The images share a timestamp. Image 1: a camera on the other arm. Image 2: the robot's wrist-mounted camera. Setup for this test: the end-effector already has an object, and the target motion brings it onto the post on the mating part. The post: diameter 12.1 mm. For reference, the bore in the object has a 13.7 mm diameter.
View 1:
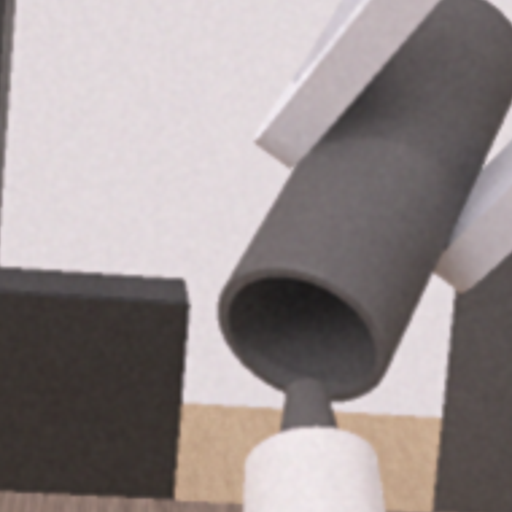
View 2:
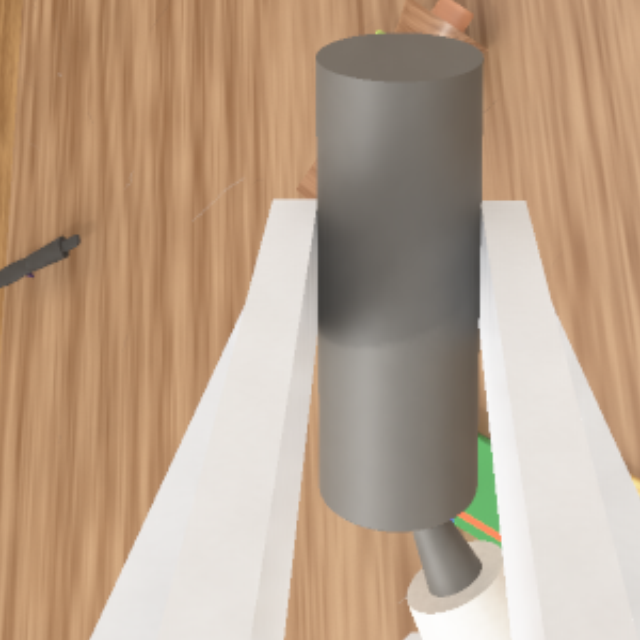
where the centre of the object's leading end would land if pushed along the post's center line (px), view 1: (303, 380)
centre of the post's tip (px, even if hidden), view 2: (425, 514)
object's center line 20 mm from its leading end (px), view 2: (398, 302)
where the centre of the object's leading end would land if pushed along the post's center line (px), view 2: (416, 524)
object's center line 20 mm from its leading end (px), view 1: (374, 197)
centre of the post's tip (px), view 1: (306, 391)
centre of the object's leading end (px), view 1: (301, 337)
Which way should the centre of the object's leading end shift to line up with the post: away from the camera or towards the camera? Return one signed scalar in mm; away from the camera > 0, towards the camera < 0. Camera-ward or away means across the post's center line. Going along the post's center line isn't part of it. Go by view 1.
2
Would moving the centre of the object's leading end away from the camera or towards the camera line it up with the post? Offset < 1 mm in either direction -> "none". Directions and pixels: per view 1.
away
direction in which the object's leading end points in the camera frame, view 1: [-0.32, 0.59, -0.74]
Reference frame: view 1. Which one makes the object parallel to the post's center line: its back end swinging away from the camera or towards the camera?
towards
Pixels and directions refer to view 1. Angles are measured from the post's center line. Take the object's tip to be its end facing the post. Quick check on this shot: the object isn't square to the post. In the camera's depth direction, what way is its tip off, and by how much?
Toward the camera, 10°
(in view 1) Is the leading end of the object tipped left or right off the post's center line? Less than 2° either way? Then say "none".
left
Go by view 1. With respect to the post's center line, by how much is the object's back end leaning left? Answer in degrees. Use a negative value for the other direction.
-23
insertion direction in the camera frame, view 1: [0.08, 0.74, -0.66]
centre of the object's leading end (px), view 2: (398, 485)
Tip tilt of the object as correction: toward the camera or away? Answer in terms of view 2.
As correction, the tip should be tilted 10° toward the camera.
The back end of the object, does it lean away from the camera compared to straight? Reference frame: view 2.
No
